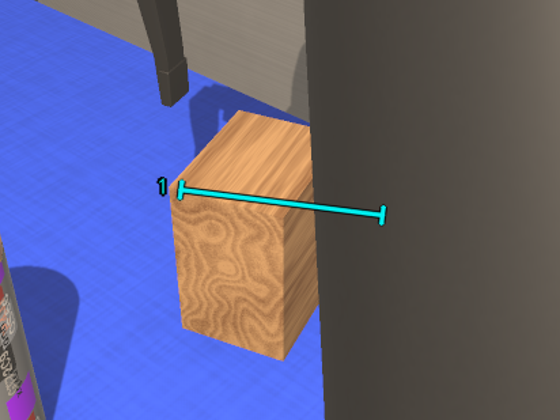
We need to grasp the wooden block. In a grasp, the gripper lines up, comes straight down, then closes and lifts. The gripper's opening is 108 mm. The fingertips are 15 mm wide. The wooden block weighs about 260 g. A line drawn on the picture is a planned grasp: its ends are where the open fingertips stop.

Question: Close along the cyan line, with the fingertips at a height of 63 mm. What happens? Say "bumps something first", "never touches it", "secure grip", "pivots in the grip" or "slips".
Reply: secure grip
